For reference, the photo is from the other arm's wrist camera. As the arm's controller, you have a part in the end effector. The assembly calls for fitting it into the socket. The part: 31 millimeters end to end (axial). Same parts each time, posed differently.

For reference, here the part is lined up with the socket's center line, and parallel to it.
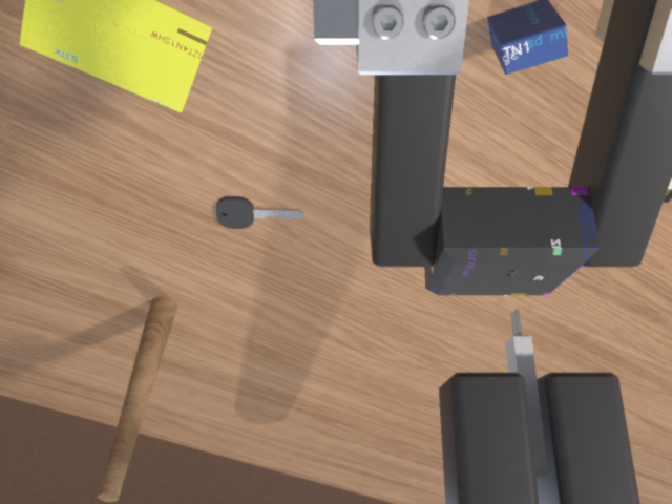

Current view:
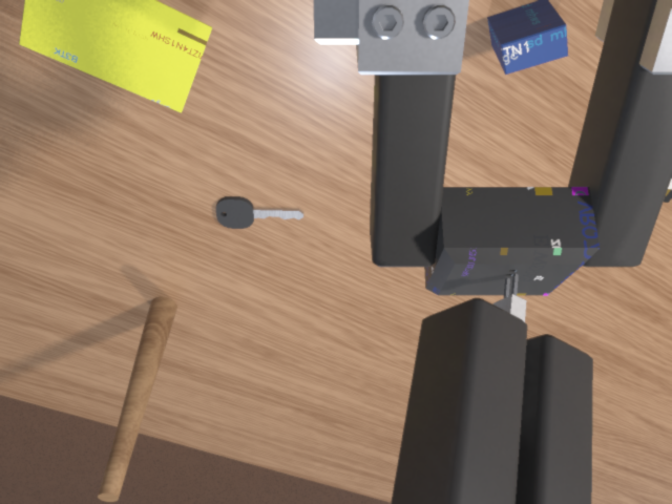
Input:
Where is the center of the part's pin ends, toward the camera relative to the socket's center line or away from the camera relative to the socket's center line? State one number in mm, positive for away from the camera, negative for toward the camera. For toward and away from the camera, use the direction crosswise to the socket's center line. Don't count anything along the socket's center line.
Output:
1.5
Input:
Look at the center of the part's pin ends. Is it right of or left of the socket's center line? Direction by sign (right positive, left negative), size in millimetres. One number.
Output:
0.1
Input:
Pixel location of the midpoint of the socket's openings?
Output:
[510, 273]
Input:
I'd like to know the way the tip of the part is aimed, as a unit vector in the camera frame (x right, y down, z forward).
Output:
[0.22, -0.85, 0.48]

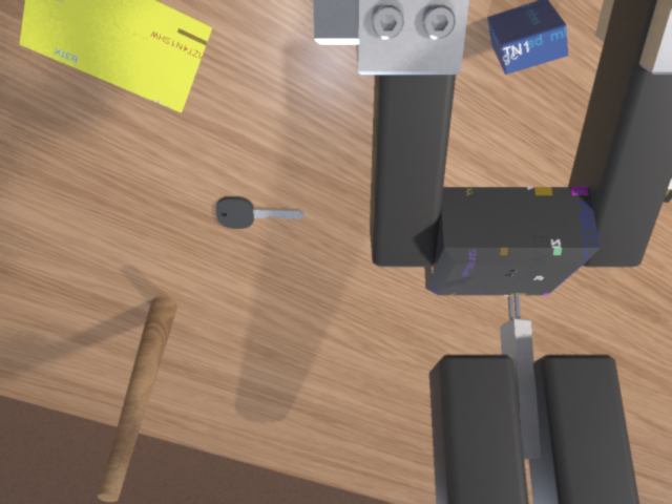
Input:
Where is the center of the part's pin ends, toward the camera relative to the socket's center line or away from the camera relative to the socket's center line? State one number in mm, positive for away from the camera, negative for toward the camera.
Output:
-1.2
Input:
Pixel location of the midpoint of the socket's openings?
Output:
[510, 273]
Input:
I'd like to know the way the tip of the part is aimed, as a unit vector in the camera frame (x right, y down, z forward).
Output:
[0.05, -0.93, 0.36]

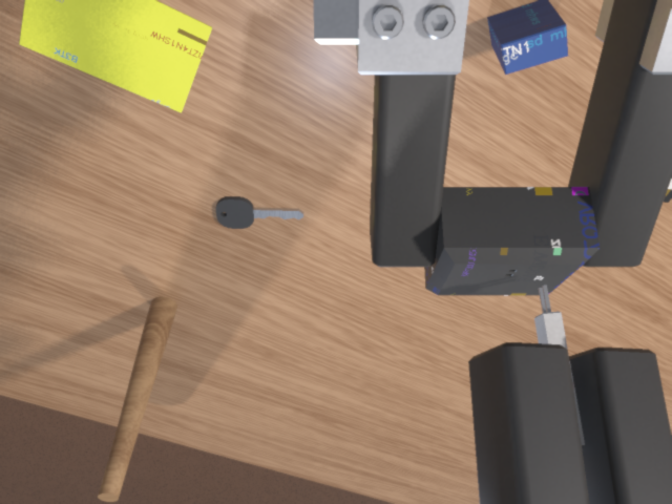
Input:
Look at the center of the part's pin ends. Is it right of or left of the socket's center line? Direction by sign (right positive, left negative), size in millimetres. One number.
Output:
5.9
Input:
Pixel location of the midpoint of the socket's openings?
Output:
[510, 273]
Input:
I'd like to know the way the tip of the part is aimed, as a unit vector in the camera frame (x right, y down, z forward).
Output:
[-0.08, -0.97, 0.24]

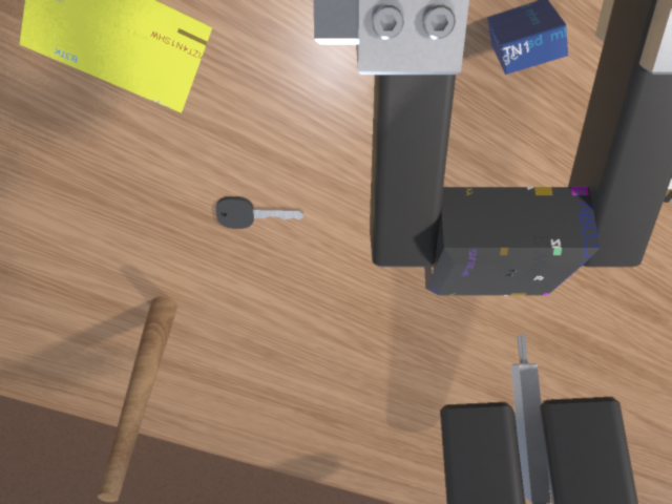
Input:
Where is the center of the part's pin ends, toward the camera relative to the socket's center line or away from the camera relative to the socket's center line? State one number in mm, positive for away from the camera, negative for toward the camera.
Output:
1.0
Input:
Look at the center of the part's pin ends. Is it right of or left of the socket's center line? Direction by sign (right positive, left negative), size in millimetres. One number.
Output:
0.7
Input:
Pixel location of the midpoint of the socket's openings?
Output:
[510, 273]
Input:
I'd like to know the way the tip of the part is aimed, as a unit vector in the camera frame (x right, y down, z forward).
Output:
[-0.03, -0.98, 0.20]

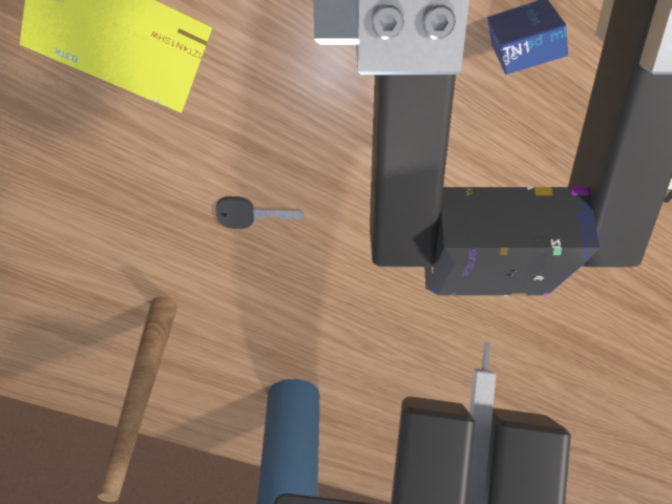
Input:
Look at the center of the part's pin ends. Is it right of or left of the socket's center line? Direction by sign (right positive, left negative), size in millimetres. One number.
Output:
-6.0
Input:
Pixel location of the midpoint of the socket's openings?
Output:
[510, 273]
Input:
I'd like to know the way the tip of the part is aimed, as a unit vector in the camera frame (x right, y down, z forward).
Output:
[0.12, -0.99, 0.09]

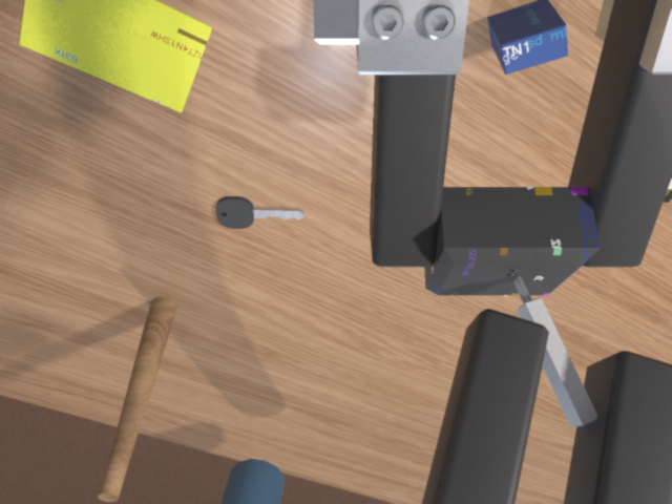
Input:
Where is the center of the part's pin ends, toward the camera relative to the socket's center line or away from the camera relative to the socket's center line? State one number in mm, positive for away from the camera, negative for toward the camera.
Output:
3.3
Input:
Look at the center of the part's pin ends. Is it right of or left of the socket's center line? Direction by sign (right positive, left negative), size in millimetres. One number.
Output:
1.1
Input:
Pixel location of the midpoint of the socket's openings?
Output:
[510, 273]
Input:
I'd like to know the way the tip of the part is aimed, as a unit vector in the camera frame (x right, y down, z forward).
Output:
[-0.32, -0.89, 0.33]
